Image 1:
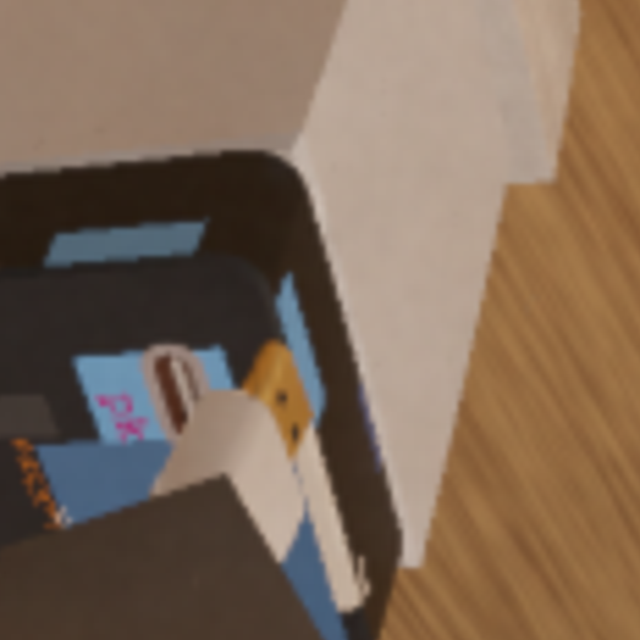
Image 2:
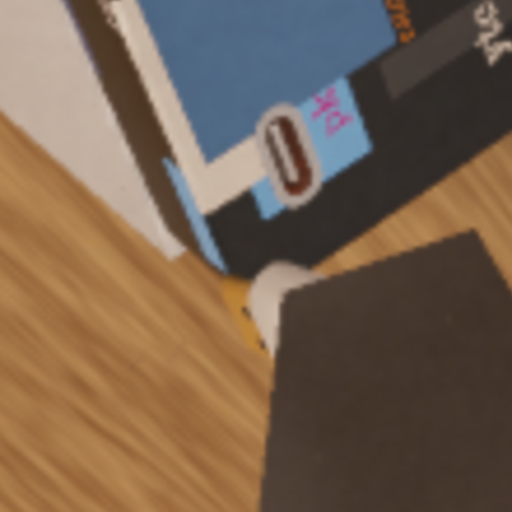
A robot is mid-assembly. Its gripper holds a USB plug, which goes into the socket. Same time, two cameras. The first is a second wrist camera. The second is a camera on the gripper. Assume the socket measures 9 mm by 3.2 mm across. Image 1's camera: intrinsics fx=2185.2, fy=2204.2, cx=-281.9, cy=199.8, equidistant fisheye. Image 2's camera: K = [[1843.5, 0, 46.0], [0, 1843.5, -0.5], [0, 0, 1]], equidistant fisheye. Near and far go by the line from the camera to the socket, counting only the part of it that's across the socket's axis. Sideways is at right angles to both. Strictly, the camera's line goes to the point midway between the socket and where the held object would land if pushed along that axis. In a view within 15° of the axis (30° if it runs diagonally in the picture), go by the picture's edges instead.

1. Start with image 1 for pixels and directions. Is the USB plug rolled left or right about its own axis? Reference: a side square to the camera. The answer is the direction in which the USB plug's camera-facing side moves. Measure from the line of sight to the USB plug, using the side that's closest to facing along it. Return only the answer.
Left

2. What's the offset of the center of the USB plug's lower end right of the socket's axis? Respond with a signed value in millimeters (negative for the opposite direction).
7

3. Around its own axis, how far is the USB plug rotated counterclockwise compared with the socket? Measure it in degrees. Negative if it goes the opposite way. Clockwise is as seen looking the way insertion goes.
0

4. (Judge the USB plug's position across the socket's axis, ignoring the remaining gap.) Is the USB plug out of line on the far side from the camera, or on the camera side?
On the camera side, 12 mm.

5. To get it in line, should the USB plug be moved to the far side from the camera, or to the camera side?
To the far side from the camera, 12 mm.

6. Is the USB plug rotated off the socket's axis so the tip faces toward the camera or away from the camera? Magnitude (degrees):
11 degrees toward

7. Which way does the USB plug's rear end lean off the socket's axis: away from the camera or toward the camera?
Away
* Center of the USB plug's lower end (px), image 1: [288, 380]
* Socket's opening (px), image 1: [182, 398]
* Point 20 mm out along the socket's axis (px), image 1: [113, 576]
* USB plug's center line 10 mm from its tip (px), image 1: [239, 484]
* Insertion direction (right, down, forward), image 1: [0.40, -0.57, 0.72]
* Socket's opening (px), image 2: [288, 156]
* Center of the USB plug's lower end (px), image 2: [243, 312]
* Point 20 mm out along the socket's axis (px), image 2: [410, 241]
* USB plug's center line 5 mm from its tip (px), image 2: [276, 325]
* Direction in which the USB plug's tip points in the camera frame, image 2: [-0.50, -0.10, 0.86]
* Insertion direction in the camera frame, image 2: [-0.41, -0.29, 0.87]
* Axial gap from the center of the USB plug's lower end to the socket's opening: 7 mm
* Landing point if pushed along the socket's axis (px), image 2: [206, 280]
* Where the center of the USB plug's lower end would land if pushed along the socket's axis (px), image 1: [307, 321]
